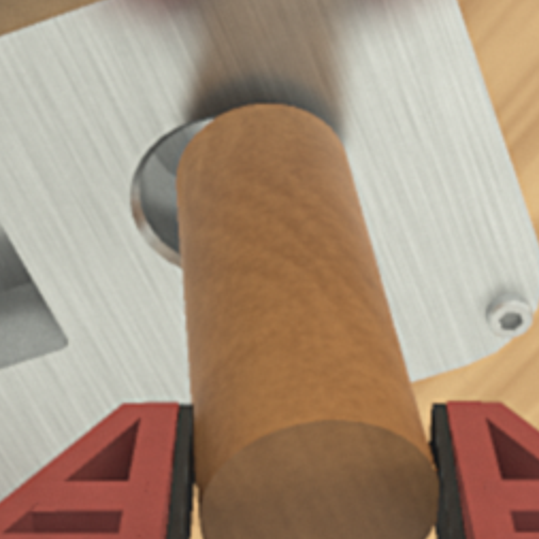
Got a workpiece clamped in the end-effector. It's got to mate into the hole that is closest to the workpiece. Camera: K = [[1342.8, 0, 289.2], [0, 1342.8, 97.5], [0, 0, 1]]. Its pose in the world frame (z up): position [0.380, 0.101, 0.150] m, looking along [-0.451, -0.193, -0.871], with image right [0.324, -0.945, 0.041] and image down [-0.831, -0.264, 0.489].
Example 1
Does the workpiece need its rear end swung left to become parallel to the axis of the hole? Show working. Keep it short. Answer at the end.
Tip at (263, 179)
30 mm back along its center line: (298, 380)
If it were straight, that would be at (272, 381)
The difference has a component of 25.9 px right
At about 12.38 px/mm, that's 25.9 / 12.38 = 2.1 mm
Its rear end leans asin(2.1 / 30) = 4° that way, so its tip points left
Answer: Yes

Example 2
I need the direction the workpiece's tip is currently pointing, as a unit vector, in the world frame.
[-0.02, 0.07, -1.00]

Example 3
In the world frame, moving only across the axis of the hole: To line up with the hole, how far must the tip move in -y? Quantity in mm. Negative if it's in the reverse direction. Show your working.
Move right ≈ -3.7 mm, along [0.33, -0.95, 0.00]
Move away from the camera ≈ 4.3 mm, along [-0.95, -0.33, 0.00]
y: -3.7 × -0.95 + 4.3 × -0.33 = 2.1 mm
Answer: -2.1

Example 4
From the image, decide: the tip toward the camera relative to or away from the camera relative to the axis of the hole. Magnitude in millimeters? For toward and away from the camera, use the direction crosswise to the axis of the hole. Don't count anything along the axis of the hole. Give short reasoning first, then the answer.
Tip at (263, 179), hole at (227, 199)
Gap along the axis ≈ 3.1 mm
Pushed straight in, it lands at (262, 163)
Its miss has a component of 35.3 px toward the camera
Scale that way ≈ 8.18 px/mm
Offset = 35.3 / 8.18 = 4.3 mm
Answer: Toward, 4.3 mm

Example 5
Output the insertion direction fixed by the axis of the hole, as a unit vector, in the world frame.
[0.00, 0.00, -1.00]
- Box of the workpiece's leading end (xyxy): [176, 104, 349, 251]
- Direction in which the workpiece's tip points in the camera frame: [-0.11, -0.49, 0.87]
